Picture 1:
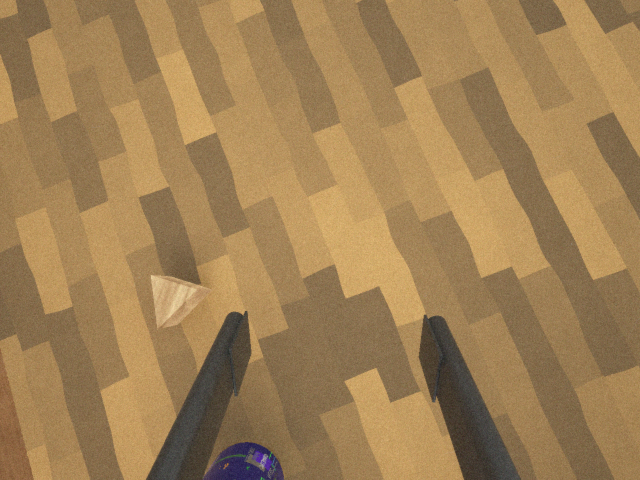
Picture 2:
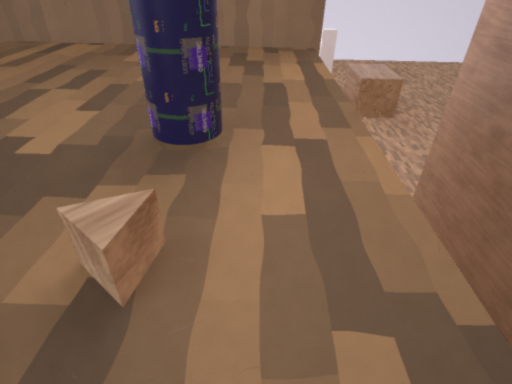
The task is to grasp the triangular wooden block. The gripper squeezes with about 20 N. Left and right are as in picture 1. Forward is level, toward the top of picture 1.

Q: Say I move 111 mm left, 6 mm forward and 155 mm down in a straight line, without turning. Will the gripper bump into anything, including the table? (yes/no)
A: yes
